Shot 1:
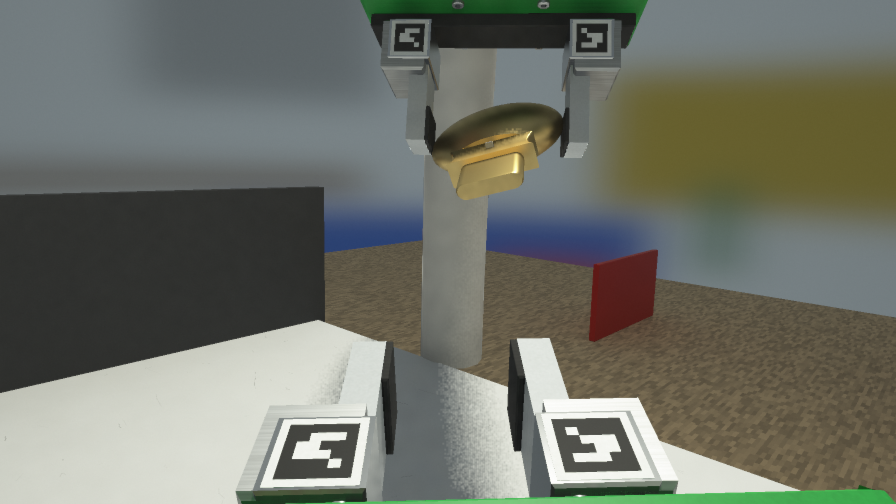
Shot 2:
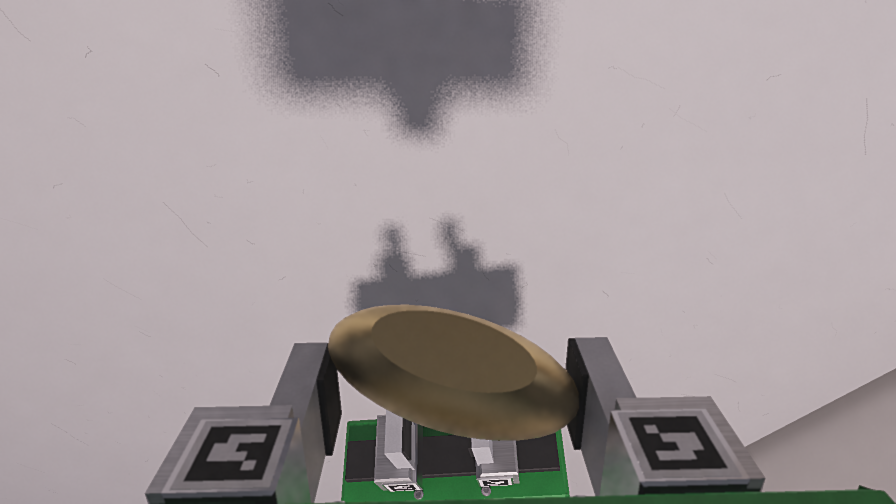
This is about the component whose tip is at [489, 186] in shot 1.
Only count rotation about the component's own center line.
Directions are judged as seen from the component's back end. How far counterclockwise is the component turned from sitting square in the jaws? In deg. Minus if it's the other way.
-17

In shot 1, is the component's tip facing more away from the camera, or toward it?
toward

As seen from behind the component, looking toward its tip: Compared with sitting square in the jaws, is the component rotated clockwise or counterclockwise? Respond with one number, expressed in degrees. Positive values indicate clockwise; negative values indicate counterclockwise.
17
